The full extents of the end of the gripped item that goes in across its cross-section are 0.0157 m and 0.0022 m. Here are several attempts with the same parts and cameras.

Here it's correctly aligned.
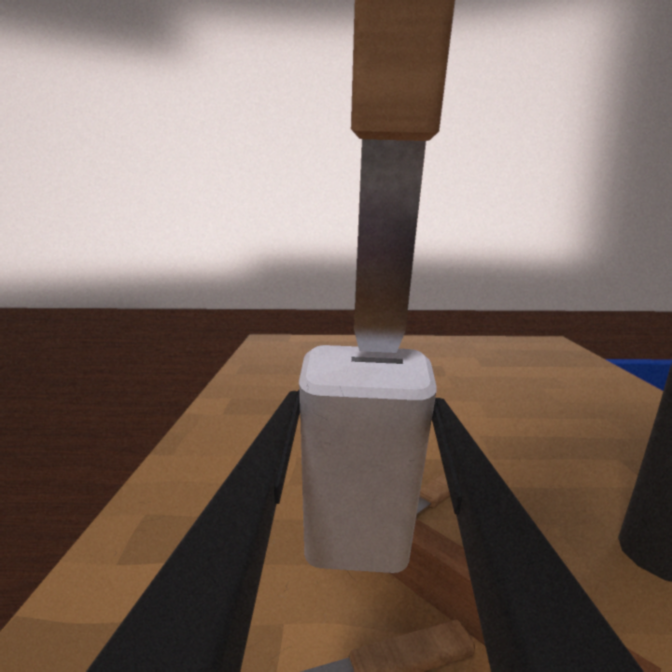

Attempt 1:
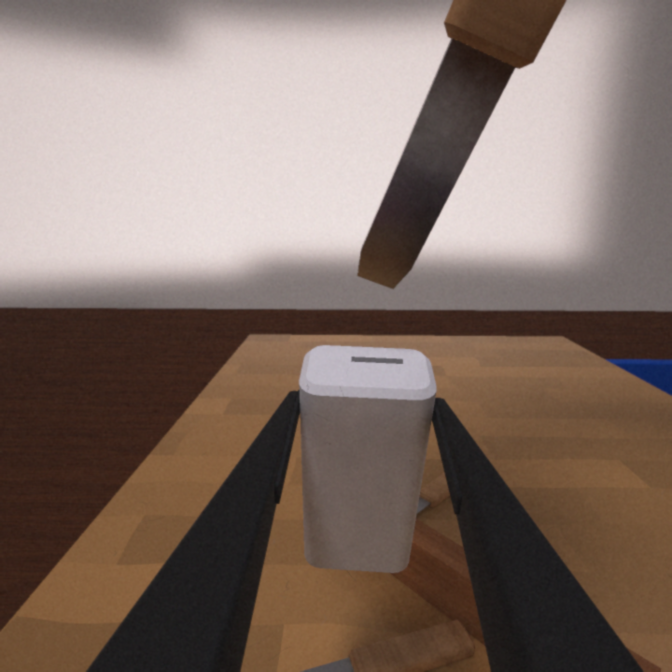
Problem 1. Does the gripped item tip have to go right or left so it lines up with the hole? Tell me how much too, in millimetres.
right, 2 mm

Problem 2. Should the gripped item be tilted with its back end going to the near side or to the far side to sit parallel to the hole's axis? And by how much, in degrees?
far side, 3°

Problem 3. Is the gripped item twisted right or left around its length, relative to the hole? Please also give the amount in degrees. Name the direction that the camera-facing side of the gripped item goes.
0°
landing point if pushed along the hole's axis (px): (370, 353)
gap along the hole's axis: 25 mm

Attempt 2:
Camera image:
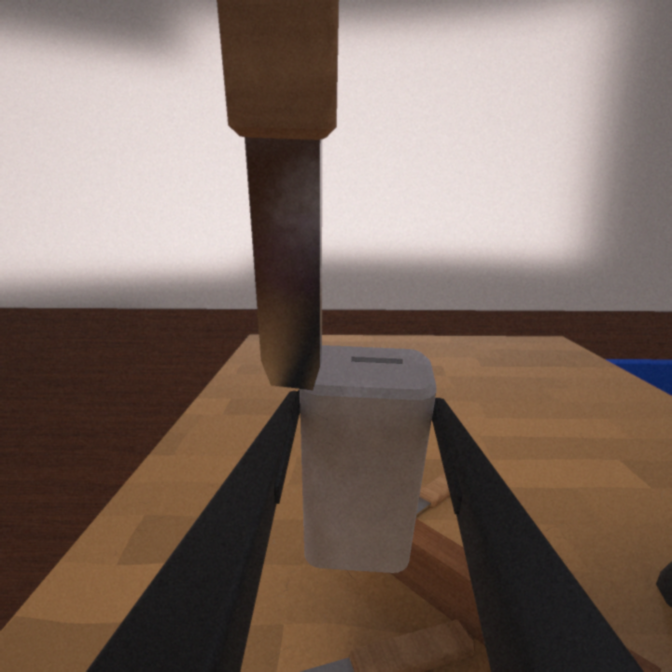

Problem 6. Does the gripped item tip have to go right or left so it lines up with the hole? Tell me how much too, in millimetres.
right, 25 mm

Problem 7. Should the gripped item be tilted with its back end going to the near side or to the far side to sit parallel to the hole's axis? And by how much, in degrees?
near side, 1°

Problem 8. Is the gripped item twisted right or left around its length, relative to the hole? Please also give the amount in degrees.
left, 7°
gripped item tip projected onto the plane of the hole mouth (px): (292, 403)
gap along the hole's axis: 6 mm
